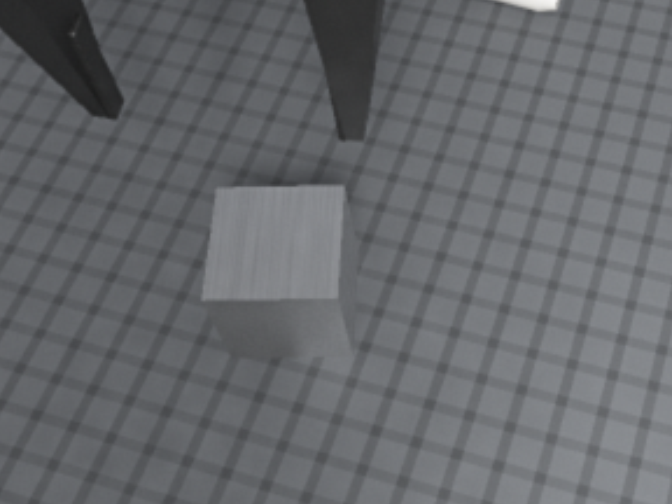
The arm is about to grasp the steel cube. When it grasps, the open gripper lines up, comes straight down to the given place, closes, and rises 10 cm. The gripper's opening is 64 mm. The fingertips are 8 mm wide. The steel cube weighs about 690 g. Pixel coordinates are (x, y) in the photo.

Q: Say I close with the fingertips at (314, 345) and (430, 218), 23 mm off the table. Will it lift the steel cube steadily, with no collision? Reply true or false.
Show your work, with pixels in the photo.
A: Way in: clear.
The fingers overlap it by 22 mm from their tips.
They meet a corner or a slope.
That's too steep for friction to hold.
Answer: false
